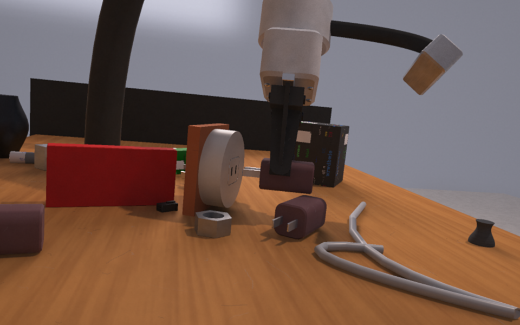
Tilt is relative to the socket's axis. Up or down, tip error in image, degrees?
Down 2°
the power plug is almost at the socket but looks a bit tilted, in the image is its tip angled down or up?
its tip is angled down.
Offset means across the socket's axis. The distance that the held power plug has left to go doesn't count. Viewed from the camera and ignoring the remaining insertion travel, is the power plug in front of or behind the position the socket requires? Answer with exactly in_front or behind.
in_front
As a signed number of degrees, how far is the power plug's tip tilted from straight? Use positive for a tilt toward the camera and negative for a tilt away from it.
+8°
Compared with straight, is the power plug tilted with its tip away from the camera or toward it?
It's tilted with its tip toward the camera.
